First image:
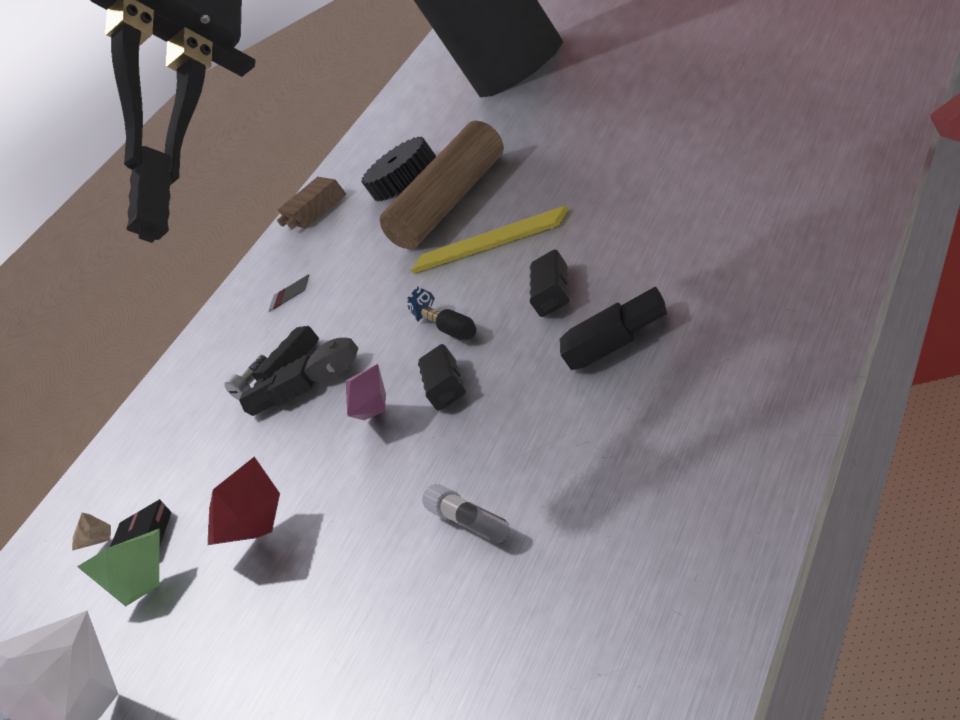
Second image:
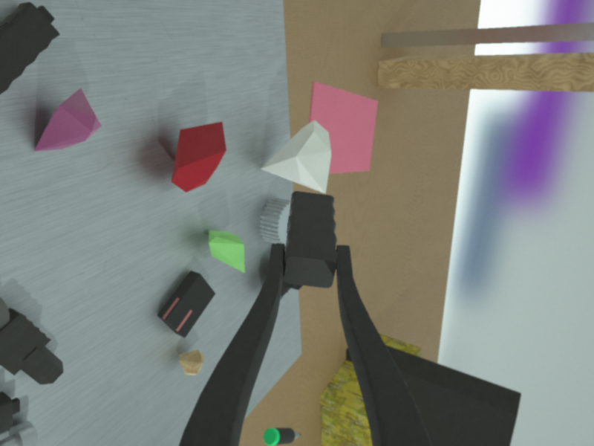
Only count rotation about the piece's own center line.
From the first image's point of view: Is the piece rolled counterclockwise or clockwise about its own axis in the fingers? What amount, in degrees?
Counterclockwise, 7°

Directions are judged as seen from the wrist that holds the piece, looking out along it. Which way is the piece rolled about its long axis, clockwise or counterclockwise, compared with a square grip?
Clockwise

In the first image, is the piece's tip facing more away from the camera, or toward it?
Toward
